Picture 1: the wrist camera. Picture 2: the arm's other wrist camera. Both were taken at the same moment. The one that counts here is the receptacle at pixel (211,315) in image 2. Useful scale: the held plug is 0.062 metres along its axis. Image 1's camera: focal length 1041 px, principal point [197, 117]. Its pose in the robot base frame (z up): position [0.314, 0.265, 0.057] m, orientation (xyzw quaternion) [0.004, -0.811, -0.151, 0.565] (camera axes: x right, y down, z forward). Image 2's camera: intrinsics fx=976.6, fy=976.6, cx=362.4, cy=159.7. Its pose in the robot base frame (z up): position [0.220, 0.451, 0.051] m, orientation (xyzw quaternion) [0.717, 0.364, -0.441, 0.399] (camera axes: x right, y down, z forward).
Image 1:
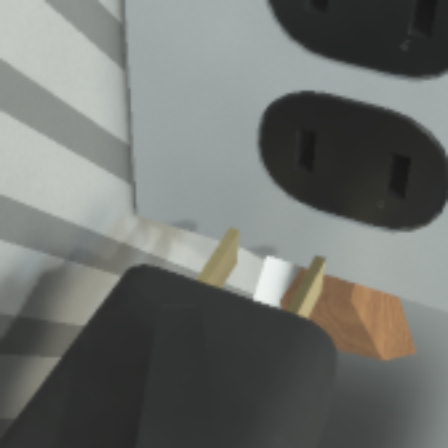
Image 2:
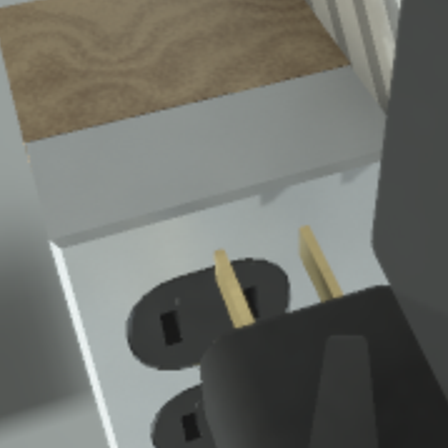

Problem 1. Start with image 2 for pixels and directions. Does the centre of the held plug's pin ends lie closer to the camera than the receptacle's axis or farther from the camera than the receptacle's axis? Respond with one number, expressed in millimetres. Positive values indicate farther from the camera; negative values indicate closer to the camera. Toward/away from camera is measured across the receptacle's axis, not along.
-14.4
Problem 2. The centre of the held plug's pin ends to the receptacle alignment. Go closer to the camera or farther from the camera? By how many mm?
14.4 mm farther
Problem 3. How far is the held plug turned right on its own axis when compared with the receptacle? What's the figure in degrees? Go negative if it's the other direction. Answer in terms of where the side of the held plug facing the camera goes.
1
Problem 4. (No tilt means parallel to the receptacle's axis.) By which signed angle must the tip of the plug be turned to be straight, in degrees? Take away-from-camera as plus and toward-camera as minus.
+5°
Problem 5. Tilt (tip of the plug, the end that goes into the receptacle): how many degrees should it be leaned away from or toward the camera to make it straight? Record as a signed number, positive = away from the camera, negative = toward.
5°
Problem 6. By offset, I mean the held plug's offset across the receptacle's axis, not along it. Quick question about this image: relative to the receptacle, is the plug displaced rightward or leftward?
It's displaced rightward.
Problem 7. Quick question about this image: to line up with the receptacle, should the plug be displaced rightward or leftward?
It should be displaced leftward.
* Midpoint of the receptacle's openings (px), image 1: [350, 163]
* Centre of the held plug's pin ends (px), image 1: [276, 257]
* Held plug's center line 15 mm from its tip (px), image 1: [236, 327]
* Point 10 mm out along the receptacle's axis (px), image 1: [326, 212]
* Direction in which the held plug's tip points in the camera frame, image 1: [0.40, -0.50, 0.77]
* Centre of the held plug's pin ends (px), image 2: [261, 250]
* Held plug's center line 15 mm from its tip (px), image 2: [297, 330]
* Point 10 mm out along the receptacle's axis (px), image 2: [229, 363]
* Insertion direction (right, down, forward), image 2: [-0.39, -0.59, 0.71]
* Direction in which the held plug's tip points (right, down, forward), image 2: [-0.39, -0.66, 0.64]
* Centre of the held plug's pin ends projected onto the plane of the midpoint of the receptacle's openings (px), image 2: [250, 227]
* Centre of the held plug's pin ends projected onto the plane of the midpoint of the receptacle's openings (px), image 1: [288, 233]
